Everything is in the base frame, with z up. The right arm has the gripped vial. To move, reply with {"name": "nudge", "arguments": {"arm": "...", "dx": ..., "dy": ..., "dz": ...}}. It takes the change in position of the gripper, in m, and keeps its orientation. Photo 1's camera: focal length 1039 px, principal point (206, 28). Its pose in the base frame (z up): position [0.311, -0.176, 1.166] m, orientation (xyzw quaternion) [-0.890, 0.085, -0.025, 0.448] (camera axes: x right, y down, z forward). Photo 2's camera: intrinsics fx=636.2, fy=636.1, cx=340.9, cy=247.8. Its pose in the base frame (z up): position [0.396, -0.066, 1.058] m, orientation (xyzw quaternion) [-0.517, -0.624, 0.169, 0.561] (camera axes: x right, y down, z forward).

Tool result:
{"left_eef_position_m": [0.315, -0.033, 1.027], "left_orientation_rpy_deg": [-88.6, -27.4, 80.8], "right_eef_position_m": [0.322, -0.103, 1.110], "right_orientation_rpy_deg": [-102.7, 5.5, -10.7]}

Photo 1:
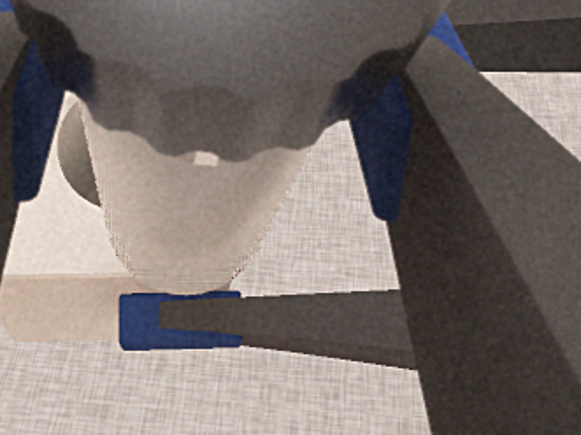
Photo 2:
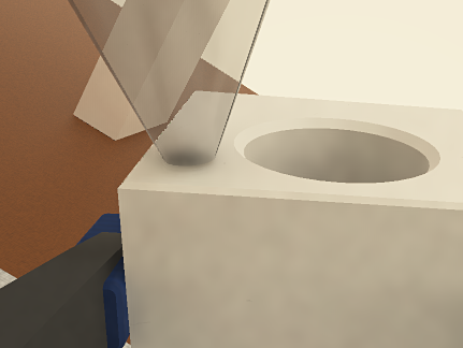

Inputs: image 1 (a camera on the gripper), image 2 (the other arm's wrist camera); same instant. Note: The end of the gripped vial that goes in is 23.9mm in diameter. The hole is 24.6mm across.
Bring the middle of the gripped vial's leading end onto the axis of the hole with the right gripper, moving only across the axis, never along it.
{"name": "nudge", "arguments": {"arm": "right", "dx": -0.007, "dy": 0.017, "dz": 0.009}}
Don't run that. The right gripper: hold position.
{"name": "nudge", "arguments": {"arm": "right", "dx": 0.000, "dy": 0.000, "dz": 0.000}}
